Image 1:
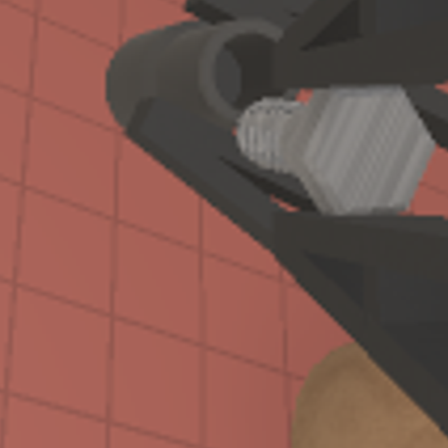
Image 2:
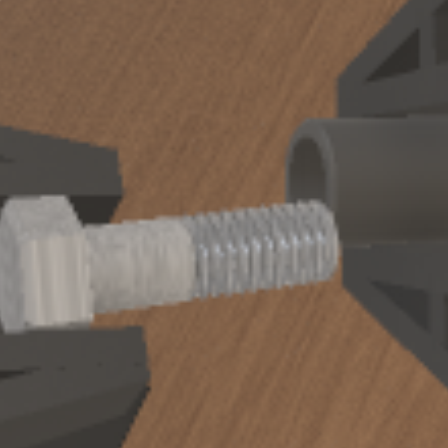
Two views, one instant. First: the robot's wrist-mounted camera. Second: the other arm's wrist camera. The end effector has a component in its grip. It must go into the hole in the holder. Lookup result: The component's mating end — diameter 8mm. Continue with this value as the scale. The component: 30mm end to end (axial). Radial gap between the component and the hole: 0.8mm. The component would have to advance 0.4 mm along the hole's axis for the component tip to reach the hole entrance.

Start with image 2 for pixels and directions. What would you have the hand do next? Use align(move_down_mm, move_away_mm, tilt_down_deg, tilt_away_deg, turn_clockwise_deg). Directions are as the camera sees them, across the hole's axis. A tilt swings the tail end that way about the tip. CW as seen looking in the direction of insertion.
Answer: align(-5.6, 4.4, -4, 2, 0)
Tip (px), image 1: x=267, y=132
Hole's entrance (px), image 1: x=252, y=72
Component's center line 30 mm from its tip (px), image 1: x=371, y=151
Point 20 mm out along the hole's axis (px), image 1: x=316, y=63
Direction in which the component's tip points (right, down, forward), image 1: [-0.34, 0.03, 0.94]
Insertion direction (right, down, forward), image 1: [-0.35, 0.10, 0.93]
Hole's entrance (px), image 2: x=306, y=183
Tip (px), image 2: x=322, y=240
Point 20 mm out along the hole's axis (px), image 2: x=110, y=189
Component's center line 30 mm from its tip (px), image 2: x=12, y=280
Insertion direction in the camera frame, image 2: [0.91, 0.01, 0.41]
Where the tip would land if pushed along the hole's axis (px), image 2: x=326, y=240
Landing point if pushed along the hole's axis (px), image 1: x=266, y=132

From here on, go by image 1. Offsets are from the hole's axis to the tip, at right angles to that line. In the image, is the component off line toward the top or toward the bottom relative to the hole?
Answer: Toward the bottom

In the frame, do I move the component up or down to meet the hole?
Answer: up
